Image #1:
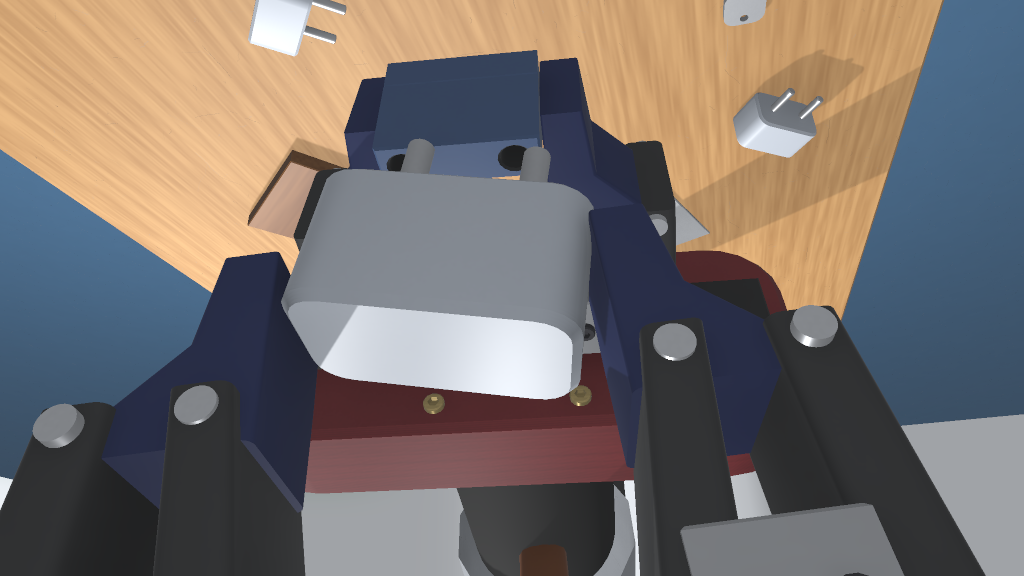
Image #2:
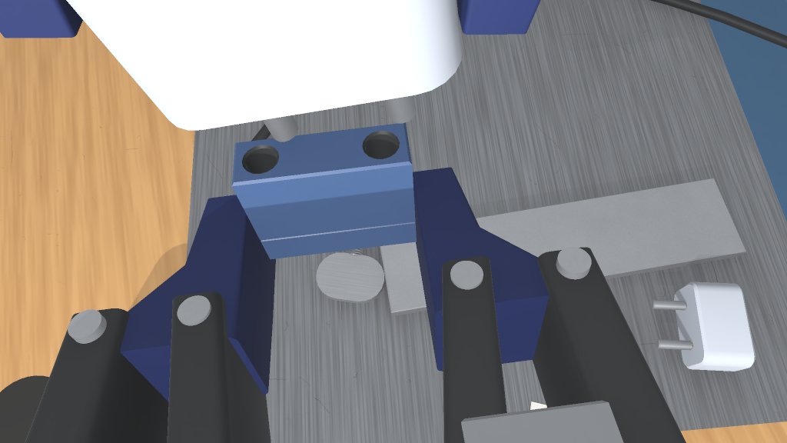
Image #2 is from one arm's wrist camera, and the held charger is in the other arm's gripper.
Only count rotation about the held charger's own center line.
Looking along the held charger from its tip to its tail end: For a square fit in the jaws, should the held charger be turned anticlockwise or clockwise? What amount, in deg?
clockwise, 2°

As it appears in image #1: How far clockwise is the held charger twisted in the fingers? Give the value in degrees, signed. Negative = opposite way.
2

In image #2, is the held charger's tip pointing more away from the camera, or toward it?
away

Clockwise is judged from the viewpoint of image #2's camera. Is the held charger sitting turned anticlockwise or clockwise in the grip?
clockwise
